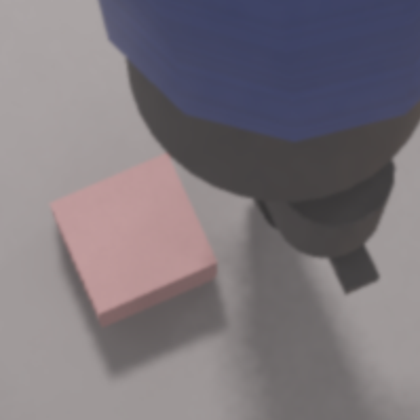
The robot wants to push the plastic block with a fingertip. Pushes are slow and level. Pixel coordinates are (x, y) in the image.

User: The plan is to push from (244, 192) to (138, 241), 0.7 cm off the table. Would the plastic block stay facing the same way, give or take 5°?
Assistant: Yes
